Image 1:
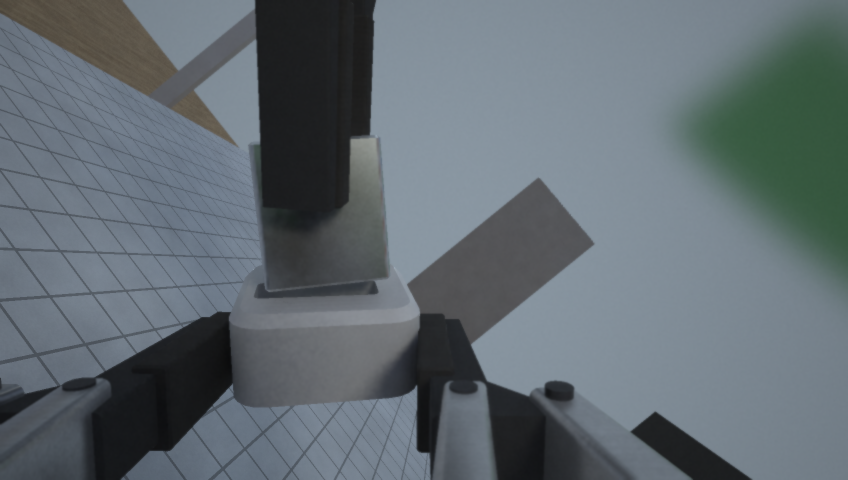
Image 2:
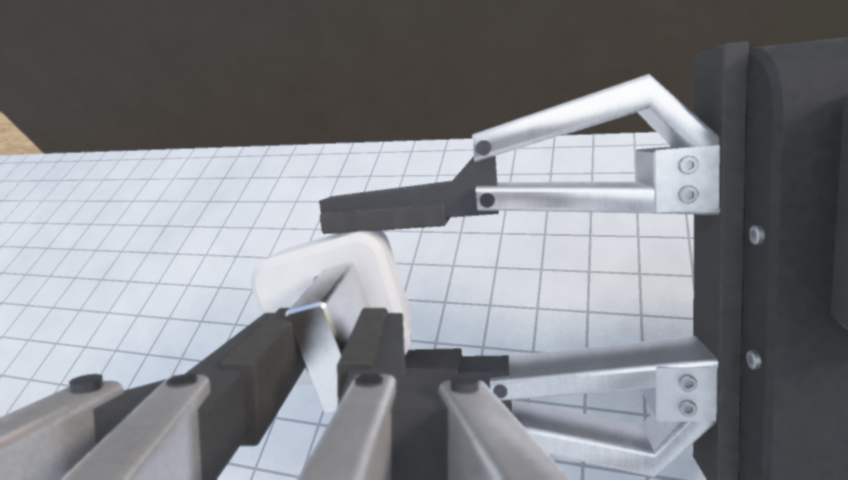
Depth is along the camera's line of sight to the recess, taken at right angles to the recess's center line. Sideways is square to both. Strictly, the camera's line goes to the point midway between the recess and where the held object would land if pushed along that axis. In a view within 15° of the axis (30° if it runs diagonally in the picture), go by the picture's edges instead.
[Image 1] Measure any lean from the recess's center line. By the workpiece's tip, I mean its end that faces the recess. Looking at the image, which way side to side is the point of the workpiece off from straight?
Right
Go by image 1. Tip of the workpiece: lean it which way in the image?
Left
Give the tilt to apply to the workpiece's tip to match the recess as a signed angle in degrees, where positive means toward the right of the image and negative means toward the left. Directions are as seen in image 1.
-5°
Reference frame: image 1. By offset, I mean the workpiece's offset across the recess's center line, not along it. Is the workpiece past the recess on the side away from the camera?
No
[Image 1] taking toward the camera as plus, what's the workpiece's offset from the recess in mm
+5 mm
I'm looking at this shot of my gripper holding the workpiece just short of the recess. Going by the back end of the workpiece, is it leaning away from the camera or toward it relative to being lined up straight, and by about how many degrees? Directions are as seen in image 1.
Away from the camera, 5°
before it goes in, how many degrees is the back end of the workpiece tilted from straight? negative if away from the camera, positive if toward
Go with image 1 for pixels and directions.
-5°
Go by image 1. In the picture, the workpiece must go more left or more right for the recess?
More left
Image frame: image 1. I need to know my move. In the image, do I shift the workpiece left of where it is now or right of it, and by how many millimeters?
Left of it, 3 mm
